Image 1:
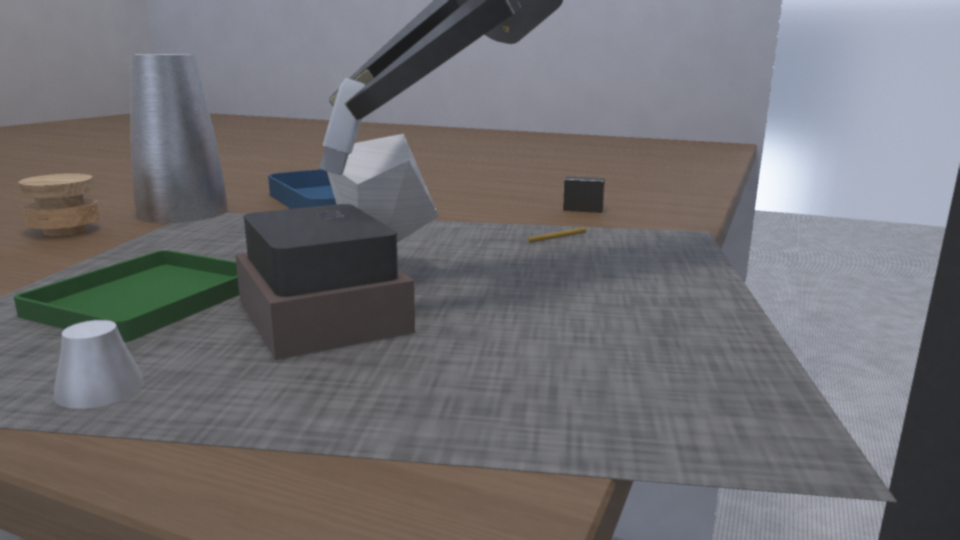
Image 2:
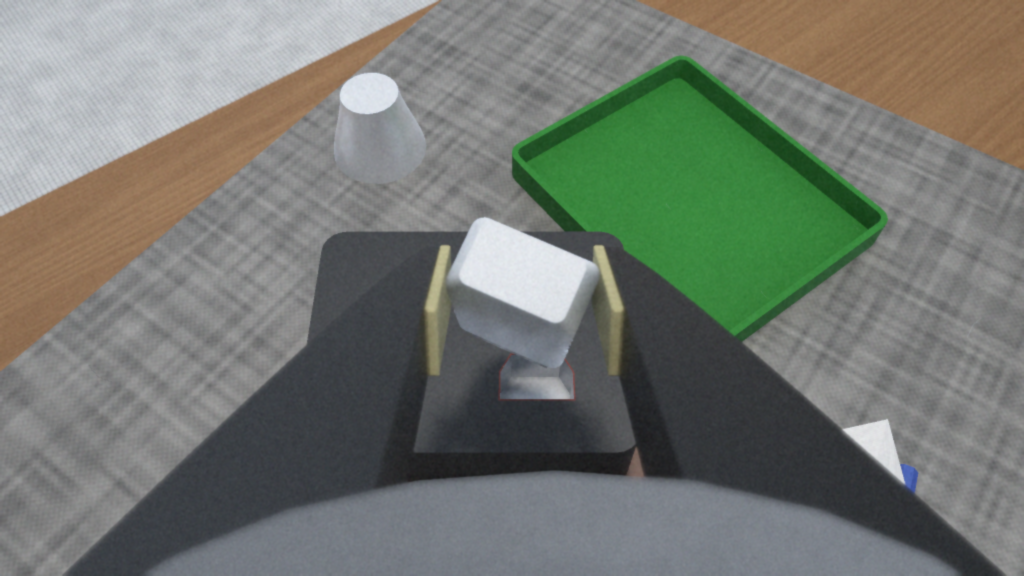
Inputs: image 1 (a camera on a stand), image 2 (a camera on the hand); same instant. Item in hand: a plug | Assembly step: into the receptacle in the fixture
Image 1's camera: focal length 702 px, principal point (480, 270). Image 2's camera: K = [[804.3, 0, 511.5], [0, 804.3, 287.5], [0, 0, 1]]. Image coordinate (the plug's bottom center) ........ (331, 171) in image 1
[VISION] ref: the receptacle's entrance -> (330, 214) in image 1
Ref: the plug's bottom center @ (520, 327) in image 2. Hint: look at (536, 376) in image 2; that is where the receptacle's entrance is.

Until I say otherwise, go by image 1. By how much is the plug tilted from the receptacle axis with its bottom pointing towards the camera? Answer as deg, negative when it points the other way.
6

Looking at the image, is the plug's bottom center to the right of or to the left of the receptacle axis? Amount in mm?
right, 2.1 mm

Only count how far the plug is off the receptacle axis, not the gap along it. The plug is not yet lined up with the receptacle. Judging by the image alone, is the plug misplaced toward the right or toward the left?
Toward the right

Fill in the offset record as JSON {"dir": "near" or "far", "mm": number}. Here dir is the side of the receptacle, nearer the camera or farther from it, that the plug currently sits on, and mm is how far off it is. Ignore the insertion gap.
{"dir": "near", "mm": 4.1}

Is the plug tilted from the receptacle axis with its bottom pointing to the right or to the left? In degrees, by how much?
left, 19°

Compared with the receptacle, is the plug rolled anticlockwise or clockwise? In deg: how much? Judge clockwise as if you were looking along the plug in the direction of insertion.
clockwise, 24°
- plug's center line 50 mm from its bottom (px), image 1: (354, 90)
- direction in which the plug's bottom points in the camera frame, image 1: [-0.31, 0.94, 0.14]
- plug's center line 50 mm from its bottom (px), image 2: (522, 277)
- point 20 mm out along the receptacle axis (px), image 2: (538, 339)
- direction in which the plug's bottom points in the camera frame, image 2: [0.00, 0.22, 0.97]
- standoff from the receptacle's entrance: 27.6 mm
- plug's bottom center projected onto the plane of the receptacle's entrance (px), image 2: (519, 379)
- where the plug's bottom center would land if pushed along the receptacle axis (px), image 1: (333, 216)

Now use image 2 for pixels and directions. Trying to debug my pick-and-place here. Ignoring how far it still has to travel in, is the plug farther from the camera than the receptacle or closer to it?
Closer
